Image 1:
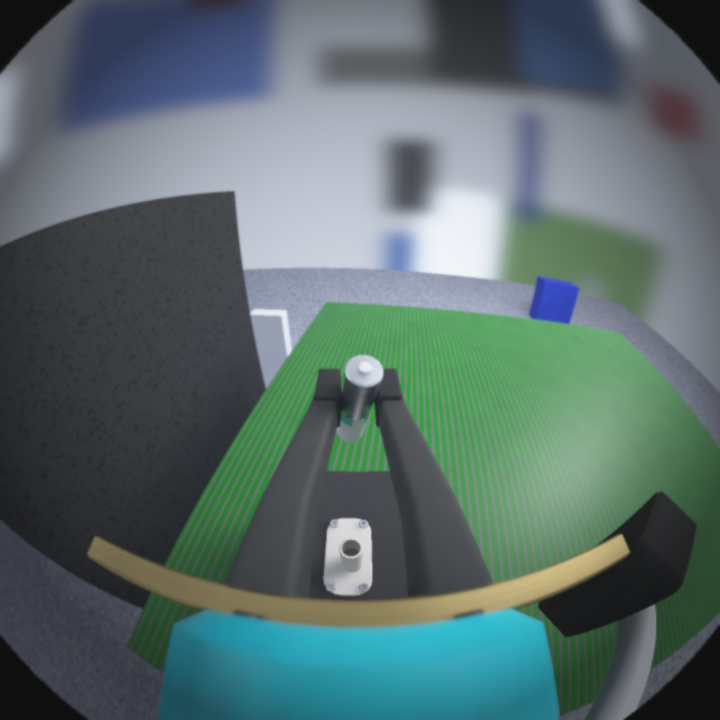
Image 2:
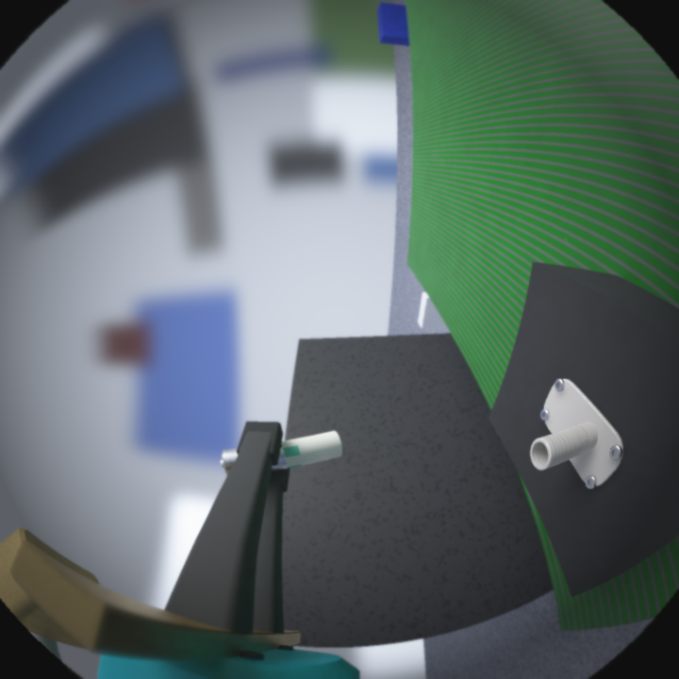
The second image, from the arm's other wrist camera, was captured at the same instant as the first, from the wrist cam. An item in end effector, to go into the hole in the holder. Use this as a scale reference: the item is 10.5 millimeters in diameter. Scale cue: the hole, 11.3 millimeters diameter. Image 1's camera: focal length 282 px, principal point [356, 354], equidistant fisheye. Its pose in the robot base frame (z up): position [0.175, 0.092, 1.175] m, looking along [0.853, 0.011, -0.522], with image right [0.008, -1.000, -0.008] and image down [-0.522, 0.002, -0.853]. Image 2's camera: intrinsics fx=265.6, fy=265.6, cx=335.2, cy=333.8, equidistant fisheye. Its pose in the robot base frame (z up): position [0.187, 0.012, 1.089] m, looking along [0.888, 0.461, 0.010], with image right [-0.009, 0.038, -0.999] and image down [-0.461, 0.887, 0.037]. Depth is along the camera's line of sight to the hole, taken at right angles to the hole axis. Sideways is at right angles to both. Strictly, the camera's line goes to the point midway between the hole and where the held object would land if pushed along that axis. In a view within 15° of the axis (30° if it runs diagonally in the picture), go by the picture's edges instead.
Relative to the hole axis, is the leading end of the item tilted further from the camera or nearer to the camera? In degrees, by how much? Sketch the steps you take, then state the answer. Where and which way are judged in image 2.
If it were straight, the item would be seen about 91° from end-on
It's seen about 72° from end-on
Its tail end leans 91 - 72 = 19° nearer to the camera, so its leading end points further from the camera
=> 19 degrees further

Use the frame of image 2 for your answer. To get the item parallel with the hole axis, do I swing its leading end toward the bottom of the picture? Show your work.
Leading end at [337, 443]
30 mm back along its center line: [261, 458]
If it were straight, that would be at [263, 443]
The difference has a component of 16.9 px toward the bottom of the picture
At about 2.51 px/mm, that's 16.9 / 2.51 = 6.7 mm
Its tail end leans asin(6.7 / 30) = 13° that way, so its leading end points toward the top of the picture
=> yes

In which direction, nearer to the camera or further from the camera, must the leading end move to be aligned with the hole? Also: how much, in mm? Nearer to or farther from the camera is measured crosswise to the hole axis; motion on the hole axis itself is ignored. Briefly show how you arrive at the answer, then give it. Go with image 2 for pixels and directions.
Image 2: leading end at [337, 443], hole at [539, 454]
Image 1: leading end at [349, 430], hole at [351, 547]
Let g be the gap along the axis, d the offset away from image 2's camera, and s the offset downward in image 2
s ≈ -17.5 mm
In image 2 it looks 69.8 mm out along the axis: 0.76 g + 0.65 d + 0.06 s = 69.8
In image 1 it looks 2.5 mm across the axis (right is positive): -0.78 d - 0.63 s = 2.5
Solving: g = 83.9 mm, d = 10.9 mm
=> 10.9 mm nearer

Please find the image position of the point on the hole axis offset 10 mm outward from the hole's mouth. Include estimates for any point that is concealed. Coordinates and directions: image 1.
[350, 542]

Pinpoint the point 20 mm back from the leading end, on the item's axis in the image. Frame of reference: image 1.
[355, 408]

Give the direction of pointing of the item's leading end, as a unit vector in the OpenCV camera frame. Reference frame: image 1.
[-0.11, 0.61, 0.79]

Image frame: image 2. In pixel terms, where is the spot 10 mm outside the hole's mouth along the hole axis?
[522, 460]

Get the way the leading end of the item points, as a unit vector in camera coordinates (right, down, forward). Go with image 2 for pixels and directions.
[0.93, -0.09, 0.36]

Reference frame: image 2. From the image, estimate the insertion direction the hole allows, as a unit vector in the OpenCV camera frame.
[1.00, -0.04, -0.01]

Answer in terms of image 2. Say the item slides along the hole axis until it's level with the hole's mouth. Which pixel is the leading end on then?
[519, 420]

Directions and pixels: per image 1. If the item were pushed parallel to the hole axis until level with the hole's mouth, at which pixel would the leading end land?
[353, 518]
